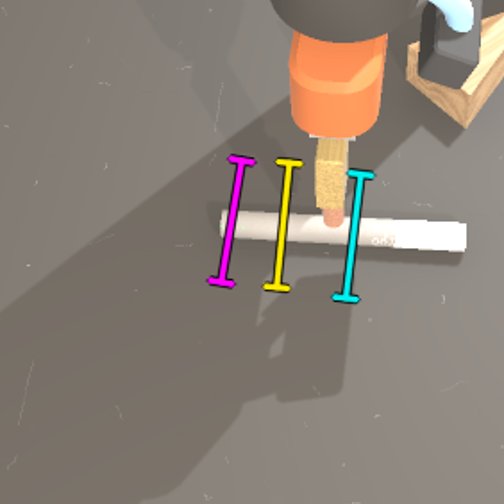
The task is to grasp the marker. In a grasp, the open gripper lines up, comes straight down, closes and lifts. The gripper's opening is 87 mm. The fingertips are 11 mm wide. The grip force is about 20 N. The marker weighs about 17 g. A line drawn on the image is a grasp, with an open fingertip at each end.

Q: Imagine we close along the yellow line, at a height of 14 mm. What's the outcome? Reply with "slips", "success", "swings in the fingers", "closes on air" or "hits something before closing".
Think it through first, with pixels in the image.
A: Open fingertips: [276, 287] and [289, 162]
Way in: clear.
The fingers overlap it by 2 mm from their tips.
They meet a corner or a slope.
That's too steep for friction to hold.
Answer: slips
